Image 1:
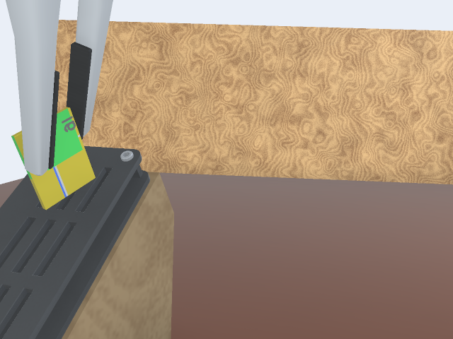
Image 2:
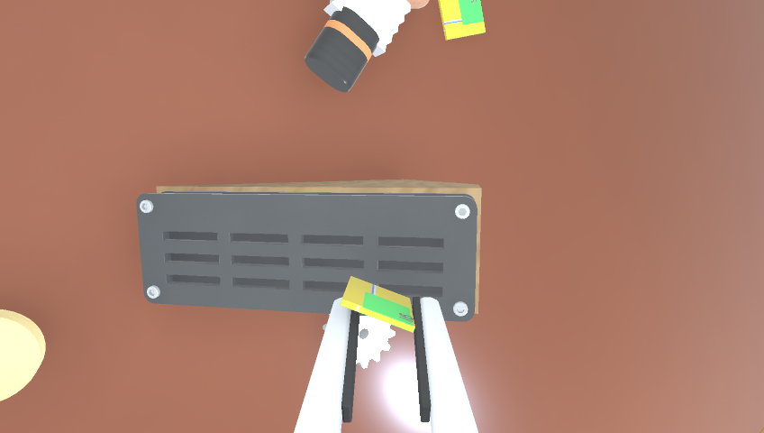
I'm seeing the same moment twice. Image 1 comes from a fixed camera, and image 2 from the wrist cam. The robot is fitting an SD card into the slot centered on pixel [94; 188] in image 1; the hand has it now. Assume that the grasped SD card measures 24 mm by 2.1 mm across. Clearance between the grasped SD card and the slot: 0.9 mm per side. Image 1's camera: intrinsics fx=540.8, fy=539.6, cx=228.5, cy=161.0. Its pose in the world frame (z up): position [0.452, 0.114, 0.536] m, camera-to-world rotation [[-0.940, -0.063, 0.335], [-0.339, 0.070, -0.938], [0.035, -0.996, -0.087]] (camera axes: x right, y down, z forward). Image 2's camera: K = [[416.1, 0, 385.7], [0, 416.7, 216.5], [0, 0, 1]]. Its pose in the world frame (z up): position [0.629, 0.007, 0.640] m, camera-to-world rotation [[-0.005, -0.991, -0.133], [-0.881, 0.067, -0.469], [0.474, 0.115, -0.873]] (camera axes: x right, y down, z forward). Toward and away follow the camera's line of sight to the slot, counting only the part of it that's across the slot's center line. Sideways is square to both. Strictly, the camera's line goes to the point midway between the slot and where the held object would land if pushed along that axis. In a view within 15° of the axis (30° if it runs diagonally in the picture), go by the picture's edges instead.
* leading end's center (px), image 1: (70, 193)
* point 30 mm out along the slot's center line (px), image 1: (67, 132)
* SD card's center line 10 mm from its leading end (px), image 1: (61, 171)
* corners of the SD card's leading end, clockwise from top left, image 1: (43, 208), (92, 176), (95, 178), (46, 210)
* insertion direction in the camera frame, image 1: [0.18, 0.74, 0.65]
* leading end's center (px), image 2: (379, 289)
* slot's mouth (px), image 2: (409, 290)
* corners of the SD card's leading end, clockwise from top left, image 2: (350, 275), (409, 298), (407, 303), (348, 280)
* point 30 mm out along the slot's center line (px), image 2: (398, 318)
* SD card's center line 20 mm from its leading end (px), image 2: (378, 304)
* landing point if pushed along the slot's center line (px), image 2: (382, 283)
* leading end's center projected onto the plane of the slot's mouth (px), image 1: (77, 206)

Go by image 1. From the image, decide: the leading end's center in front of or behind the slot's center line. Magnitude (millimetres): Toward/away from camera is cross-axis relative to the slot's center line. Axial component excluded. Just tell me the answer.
in front, 5.7 mm

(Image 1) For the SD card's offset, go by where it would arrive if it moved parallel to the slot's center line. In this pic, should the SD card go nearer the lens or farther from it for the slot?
Farther

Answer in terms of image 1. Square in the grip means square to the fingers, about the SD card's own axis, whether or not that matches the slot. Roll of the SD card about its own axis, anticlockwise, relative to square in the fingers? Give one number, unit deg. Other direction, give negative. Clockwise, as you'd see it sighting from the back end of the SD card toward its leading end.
-21

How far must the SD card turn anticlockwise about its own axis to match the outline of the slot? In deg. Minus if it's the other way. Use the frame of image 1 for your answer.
21

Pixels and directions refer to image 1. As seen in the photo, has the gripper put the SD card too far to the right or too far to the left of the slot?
It has put it too far to the left.

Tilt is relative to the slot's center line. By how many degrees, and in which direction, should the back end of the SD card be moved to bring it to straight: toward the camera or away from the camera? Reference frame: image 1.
9°, toward the camera

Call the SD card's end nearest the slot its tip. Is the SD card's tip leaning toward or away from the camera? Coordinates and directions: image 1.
It's leaning toward the camera.

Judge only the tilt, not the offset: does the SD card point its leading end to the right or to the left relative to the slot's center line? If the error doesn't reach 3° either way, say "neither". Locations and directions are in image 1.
left
